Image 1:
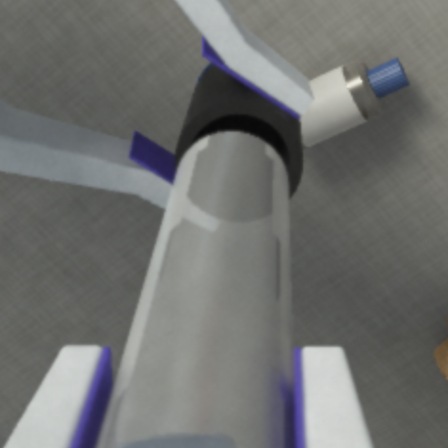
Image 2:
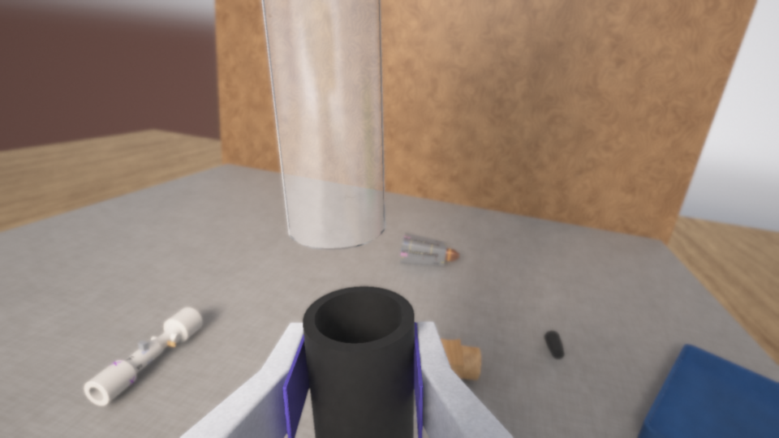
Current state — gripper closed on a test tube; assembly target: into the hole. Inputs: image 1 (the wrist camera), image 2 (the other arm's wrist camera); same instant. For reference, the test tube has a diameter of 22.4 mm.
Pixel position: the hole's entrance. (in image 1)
(238,162)
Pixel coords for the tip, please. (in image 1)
(232,183)
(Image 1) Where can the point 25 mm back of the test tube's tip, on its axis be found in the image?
(225,234)
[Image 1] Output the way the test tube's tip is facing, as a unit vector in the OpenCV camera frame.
[0.03, -0.29, 0.96]
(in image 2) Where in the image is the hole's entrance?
(359,314)
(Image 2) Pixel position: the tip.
(337,231)
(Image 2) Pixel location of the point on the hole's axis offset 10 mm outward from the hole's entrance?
(357,281)
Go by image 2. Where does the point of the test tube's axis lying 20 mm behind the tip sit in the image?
(332,146)
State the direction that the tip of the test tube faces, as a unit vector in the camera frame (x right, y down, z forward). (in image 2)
[0.01, 0.93, 0.36]
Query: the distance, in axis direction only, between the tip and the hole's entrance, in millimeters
25.2 mm
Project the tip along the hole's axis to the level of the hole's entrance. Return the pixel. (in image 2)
(343,321)
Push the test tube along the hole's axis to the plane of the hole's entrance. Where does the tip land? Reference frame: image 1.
(237,143)
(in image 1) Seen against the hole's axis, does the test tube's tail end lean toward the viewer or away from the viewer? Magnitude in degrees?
0°
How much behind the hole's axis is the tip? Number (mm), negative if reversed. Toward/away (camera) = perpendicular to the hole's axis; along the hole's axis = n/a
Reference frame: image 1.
-4.6
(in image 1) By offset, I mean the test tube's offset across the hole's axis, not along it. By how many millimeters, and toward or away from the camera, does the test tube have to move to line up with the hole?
4.6 mm away from the camera.
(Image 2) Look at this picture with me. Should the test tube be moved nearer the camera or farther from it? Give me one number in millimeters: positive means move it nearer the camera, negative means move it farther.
-2.5 mm
